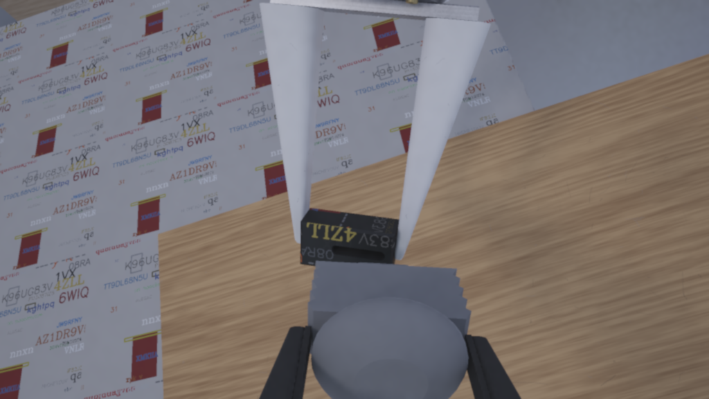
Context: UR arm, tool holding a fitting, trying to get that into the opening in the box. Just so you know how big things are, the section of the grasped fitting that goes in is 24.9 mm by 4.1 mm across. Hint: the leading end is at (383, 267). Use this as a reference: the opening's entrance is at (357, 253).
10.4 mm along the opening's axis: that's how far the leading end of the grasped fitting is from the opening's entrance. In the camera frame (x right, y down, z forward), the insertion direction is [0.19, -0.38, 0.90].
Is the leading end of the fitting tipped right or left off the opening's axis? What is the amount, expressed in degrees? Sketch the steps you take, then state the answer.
Leading end at (383, 267)
50 mm back along its center line: (388, 343)
If it were straight, that would be at (363, 340)
The difference has a component of 24.3 px right
At about 2.86 px/mm, that's 24.3 / 2.86 = 8.5 mm
Its tail end leans asin(8.5 / 50) = 10° that way, so its leading end points left
Answer: Left, 10°
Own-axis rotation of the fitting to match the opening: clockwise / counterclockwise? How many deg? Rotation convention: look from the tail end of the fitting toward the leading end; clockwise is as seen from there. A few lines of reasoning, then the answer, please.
Across its leading end, its midline runs from (356, 265) to (409, 268)
Matched to the opening, that would run from (356, 265) to (409, 268)
So it's rolled about 0°
Answer: 0°
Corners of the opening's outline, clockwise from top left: (331, 245), (384, 252), (383, 261), (331, 253)
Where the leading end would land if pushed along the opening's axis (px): (386, 255)
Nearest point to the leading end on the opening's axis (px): (353, 264)
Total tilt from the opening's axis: 10°
